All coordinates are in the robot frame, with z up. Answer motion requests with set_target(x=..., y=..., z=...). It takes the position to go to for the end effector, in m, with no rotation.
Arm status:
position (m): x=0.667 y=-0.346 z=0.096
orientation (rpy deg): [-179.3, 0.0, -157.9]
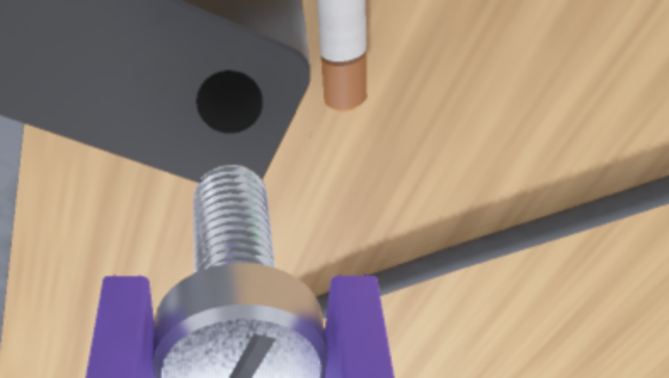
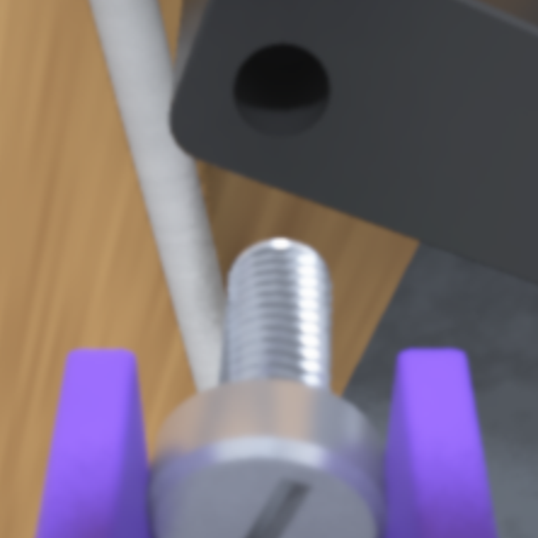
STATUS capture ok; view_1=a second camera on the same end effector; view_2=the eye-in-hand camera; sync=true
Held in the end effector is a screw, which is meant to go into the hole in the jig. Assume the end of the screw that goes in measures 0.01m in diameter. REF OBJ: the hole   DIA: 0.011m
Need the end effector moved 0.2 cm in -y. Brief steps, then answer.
Now at x=0.667 y=-0.346 z=0.096
Move by x=0.000 y=-0.002 z=0.000
x: 0.667 + 0.000 = 0.667
y: -0.346 - 0.002 = -0.348
z: 0.096 + 0.000 = 0.096
Answer: set_target(x=0.667, y=-0.348, z=0.096)
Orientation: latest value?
[-179.3, 0.0, -157.9]
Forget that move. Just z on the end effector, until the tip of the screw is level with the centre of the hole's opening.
set_target(x=0.667, y=-0.346, z=0.066)
